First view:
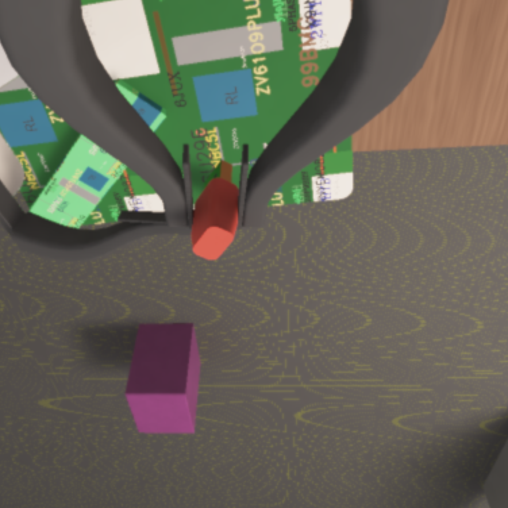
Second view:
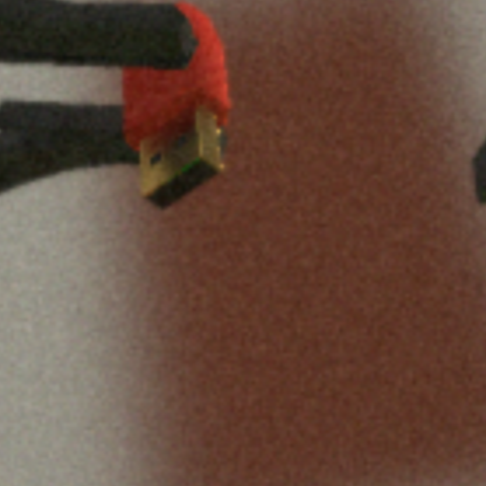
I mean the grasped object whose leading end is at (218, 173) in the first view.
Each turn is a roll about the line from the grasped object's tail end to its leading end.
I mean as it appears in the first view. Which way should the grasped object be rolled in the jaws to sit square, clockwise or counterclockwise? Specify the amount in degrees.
counterclockwise, 29 deg
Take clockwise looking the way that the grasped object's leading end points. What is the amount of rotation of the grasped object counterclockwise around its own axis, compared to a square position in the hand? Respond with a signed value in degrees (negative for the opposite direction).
-29
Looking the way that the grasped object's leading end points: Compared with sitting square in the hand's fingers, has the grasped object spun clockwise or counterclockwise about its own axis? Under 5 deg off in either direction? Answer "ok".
clockwise
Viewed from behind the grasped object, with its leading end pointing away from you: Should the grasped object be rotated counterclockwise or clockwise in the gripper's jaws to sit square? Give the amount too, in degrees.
counterclockwise, 29 deg
